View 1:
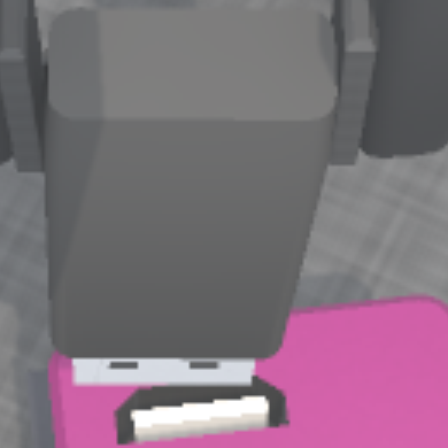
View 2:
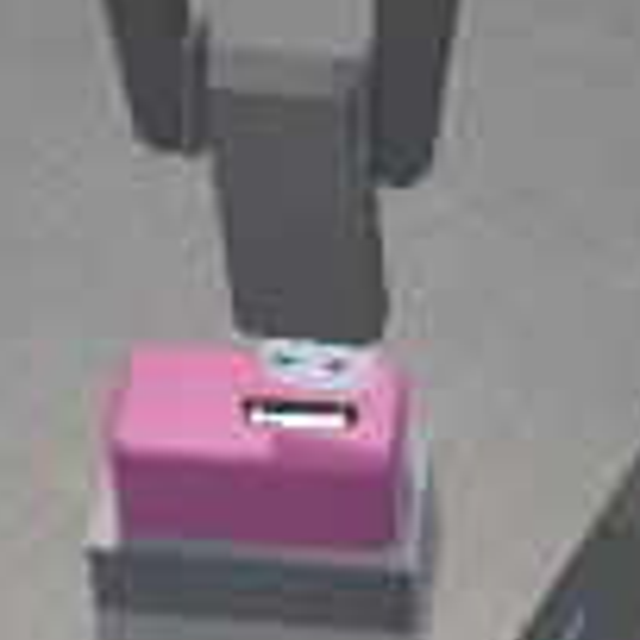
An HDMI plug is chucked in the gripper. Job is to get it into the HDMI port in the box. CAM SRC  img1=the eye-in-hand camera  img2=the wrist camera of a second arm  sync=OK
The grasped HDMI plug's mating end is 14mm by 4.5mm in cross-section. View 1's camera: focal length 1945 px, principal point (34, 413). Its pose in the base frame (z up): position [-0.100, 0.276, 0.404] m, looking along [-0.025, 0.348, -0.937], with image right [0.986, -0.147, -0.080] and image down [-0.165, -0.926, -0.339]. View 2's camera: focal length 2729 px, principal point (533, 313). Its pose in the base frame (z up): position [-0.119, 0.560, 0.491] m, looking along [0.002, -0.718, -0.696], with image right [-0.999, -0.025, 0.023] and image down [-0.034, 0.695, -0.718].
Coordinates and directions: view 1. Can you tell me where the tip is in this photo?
(161, 358)
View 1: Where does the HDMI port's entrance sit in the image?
(200, 408)
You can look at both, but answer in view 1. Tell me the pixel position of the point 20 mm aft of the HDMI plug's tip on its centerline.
(172, 253)
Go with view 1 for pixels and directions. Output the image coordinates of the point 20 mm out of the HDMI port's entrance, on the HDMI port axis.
(199, 315)
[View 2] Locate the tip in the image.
(319, 375)
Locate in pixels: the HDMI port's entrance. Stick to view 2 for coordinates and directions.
(299, 414)
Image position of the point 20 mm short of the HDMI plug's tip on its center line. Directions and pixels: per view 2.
(304, 251)
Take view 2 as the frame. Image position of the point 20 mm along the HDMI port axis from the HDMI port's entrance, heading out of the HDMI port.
(293, 295)
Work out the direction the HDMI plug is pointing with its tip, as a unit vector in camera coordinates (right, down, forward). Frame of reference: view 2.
[0.03, 0.72, 0.69]
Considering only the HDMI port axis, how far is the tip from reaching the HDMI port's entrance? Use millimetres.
8.5 mm
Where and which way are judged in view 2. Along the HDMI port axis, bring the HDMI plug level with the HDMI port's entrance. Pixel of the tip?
(321, 425)
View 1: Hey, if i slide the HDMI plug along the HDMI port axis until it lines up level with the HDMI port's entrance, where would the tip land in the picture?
(163, 396)
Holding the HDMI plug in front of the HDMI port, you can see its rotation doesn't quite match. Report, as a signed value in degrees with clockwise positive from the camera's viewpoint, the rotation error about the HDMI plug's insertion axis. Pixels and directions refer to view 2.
+6 degrees
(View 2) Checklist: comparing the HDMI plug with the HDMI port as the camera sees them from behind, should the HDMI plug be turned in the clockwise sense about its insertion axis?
No
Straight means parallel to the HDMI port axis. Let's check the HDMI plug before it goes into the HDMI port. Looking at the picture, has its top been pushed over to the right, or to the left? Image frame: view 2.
Left
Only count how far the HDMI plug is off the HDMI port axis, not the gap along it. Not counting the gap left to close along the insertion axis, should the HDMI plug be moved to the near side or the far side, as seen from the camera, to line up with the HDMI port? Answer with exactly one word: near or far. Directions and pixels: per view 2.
far
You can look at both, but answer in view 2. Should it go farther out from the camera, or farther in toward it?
Farther out from the camera, 1.9 mm.
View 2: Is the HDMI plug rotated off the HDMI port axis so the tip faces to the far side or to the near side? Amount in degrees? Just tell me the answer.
1° to the near side
